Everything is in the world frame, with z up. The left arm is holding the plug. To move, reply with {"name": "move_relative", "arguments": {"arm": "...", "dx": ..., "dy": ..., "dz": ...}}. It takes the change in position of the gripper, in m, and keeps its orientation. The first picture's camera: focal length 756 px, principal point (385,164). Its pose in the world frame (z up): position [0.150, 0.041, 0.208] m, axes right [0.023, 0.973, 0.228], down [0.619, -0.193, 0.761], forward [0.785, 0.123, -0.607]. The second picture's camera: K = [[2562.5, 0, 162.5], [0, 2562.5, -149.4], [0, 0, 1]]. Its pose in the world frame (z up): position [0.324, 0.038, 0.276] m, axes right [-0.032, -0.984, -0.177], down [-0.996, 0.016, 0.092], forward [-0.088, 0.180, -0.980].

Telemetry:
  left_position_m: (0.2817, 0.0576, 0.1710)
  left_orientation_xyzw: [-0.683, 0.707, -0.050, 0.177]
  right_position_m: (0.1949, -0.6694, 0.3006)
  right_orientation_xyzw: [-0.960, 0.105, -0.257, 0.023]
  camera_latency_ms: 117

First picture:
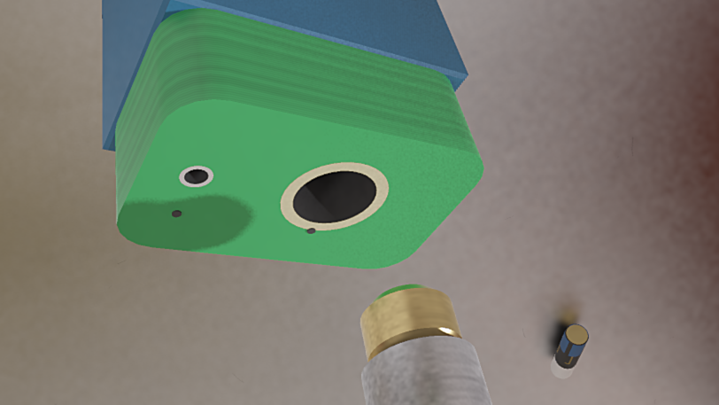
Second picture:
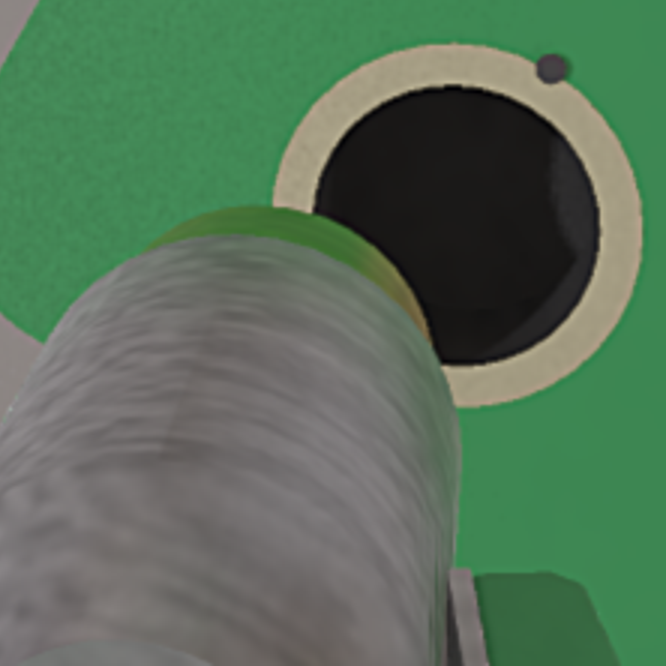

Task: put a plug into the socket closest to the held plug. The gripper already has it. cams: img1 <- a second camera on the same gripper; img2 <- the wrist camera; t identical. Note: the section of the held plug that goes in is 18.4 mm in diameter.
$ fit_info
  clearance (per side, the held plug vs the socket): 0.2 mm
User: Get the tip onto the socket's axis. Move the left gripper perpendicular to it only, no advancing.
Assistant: {"name": "move_relative", "arguments": {"arm": "left", "dx": 0.0003, "dy": -0.0083, "dz": 0.0000}}
